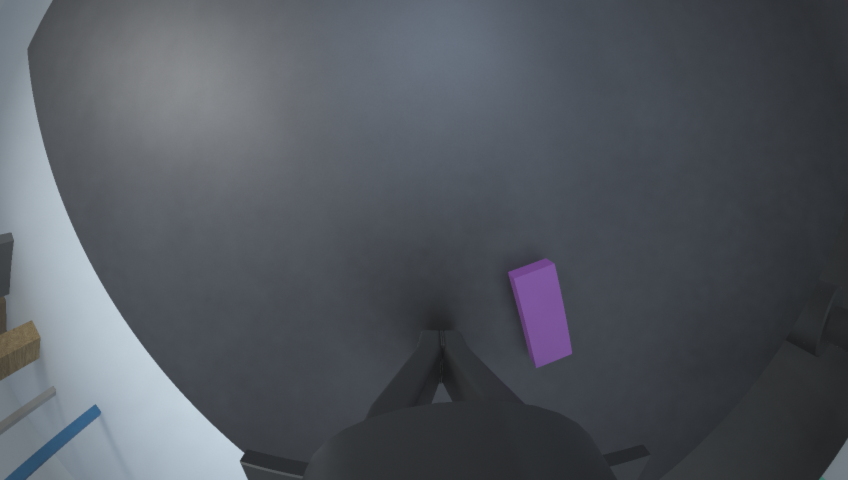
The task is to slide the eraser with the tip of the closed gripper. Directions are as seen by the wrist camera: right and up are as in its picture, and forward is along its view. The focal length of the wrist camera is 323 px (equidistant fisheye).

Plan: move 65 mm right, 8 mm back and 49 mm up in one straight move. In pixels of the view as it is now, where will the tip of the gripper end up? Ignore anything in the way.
(577, 248)

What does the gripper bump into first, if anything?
The eraser
